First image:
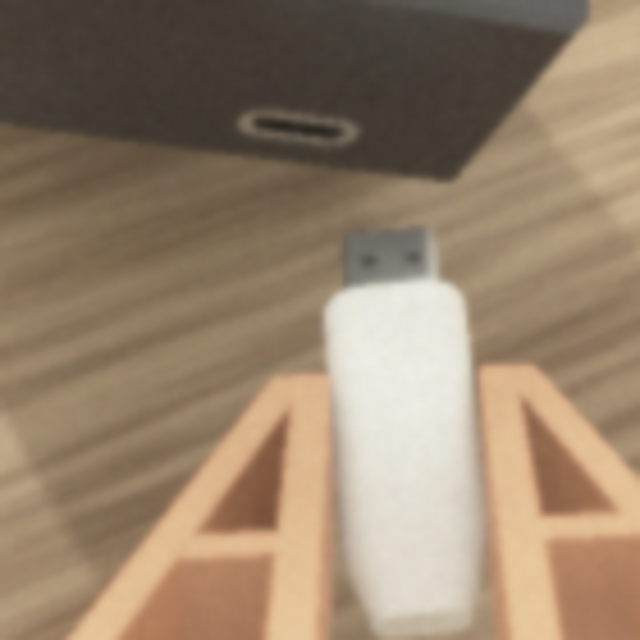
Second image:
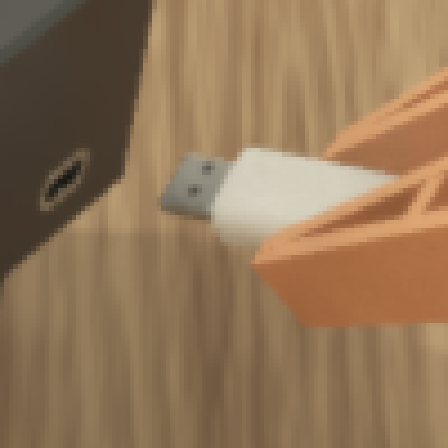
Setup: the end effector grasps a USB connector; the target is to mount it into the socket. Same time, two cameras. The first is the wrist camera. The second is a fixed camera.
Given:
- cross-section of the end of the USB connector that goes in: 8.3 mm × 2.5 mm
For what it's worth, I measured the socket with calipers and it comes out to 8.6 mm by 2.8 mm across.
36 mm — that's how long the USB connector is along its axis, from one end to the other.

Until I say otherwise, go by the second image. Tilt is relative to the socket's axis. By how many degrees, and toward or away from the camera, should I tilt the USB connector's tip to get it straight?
5.1 degrees, toward the camera.
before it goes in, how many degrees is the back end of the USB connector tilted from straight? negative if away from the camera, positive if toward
+5.1°
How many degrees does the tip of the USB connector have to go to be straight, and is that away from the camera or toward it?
5.1°, toward the camera
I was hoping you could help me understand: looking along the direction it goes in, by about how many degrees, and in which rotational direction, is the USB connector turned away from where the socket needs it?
19.3° counterclockwise
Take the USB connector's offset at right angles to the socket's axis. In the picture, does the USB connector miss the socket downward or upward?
It misses upward in the picture.
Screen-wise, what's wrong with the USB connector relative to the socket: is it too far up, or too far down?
It's too far up on the screen.
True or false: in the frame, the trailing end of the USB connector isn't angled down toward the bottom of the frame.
True
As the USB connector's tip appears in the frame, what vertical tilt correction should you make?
Tip tilted up
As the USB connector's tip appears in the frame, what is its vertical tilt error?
Tip tilted down
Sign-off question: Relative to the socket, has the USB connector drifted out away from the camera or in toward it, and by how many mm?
Out away from the camera, 7 mm
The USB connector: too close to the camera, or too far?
Too far
